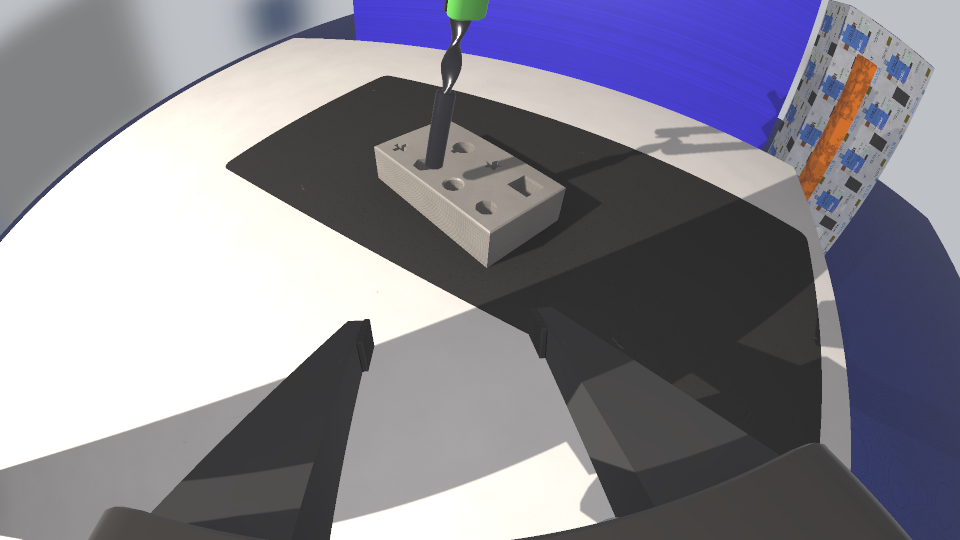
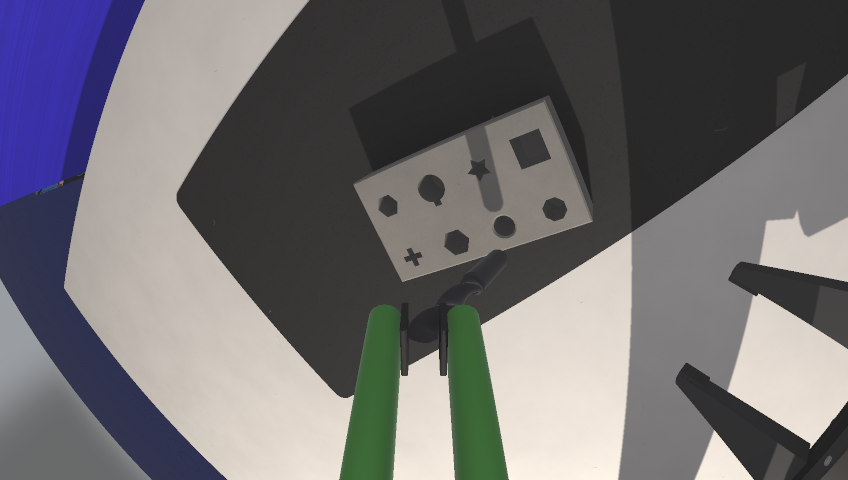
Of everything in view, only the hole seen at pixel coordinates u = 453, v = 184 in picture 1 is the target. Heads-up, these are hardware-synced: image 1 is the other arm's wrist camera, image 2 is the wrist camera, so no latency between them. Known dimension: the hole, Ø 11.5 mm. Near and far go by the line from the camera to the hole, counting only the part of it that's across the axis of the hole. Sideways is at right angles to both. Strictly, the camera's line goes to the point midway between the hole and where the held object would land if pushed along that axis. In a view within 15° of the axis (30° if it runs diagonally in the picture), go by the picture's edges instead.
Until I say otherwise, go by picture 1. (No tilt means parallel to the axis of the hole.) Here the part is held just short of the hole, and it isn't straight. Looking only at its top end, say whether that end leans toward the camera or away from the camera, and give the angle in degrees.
Away from the camera, 5.4°
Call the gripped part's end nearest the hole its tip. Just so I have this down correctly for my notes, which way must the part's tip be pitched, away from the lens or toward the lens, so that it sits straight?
Away
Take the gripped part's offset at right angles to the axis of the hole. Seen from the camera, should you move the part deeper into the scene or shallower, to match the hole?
Deeper
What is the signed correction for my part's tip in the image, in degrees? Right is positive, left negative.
9.5°
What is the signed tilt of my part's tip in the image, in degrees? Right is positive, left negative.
-9.5°
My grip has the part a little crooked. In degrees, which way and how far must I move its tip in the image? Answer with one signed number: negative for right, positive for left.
-9.5°
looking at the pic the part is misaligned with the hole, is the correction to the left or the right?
to the right
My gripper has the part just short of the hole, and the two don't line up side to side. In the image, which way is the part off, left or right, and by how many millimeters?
Left, 11.3 mm
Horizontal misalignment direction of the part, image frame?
left
